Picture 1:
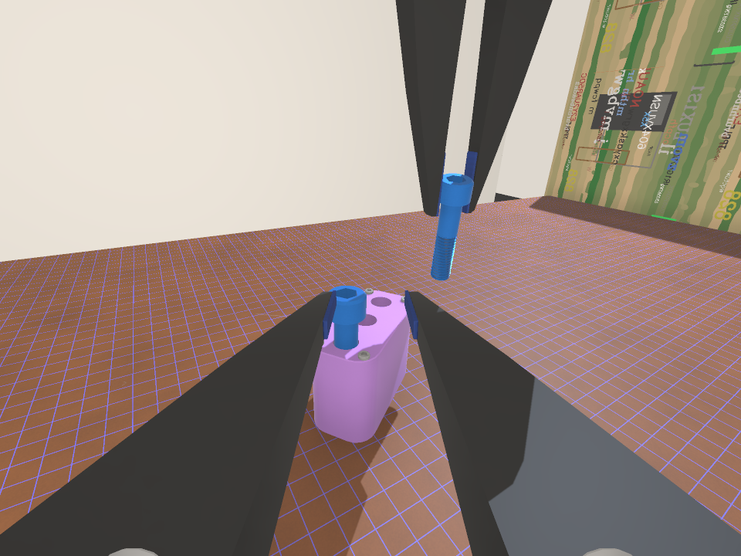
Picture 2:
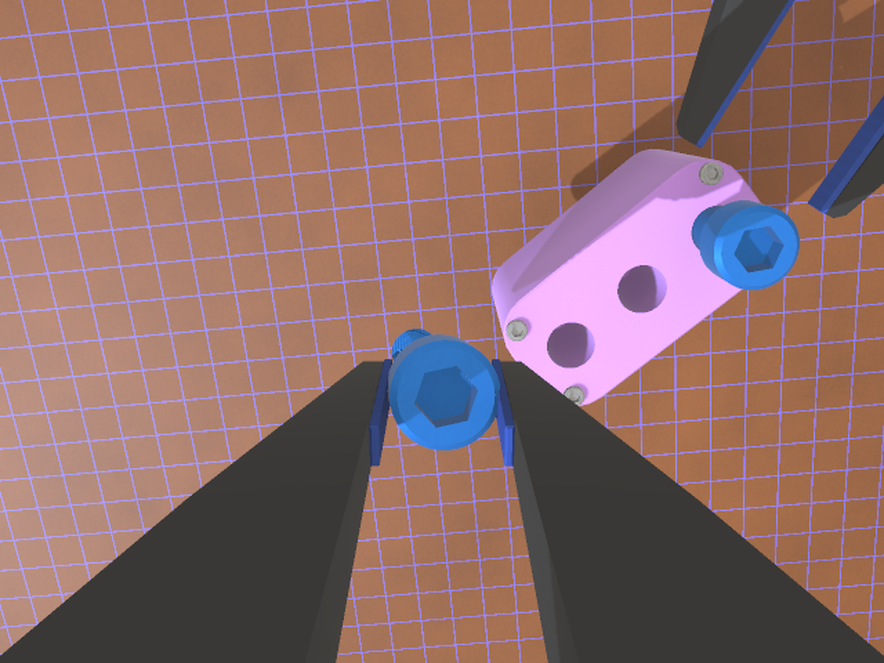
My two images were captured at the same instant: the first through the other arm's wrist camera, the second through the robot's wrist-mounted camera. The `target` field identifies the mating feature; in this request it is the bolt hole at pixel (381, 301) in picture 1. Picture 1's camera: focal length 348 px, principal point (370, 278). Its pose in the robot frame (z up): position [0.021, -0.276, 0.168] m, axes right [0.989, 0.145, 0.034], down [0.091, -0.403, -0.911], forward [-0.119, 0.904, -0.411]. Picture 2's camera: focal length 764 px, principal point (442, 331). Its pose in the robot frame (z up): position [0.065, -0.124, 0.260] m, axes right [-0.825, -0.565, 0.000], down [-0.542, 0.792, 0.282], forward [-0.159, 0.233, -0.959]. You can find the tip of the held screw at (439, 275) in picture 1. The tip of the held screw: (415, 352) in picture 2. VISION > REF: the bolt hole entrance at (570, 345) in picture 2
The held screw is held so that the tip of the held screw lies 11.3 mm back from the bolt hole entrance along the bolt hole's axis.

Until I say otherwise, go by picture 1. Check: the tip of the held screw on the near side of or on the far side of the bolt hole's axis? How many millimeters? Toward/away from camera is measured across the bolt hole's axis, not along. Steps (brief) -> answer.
Picture 1: leading end at (439, 275), bolt hole at (381, 301)
Picture 2: leading end at (415, 352), bolt hole at (570, 345)
Let g be the gap along the axis, d the offset away from picture 1's camera, and s the offset to the right in picture 1
s ≈ 34.0 mm
In picture 1 it looks 18.4 mm out along the axis: 0.88 g + 0.47 d - 0.04 s = 18.4
In picture 2 it looks -33.9 mm across the axis (right is positive): -0.9 d - 0.44 s = -33.9
Solving: g = 11.2 mm, d = 21.0 mm
Answer: 21.0 mm to the far side
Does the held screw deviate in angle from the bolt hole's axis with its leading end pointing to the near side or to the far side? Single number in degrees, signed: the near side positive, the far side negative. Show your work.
If it were straight, the held screw would be seen about 67° from end-on
It's seen about 54° from end-on
Its back end leans 67 - 54 = 13° to the near side, so its leading end points to the far side
Answer: -13
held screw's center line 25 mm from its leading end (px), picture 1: (445, 241)
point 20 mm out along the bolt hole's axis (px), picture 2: (584, 371)
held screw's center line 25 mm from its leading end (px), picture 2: (425, 366)
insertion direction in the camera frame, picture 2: [0.00, -0.28, 0.96]
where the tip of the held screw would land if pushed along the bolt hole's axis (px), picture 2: (417, 338)
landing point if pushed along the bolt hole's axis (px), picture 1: (437, 291)
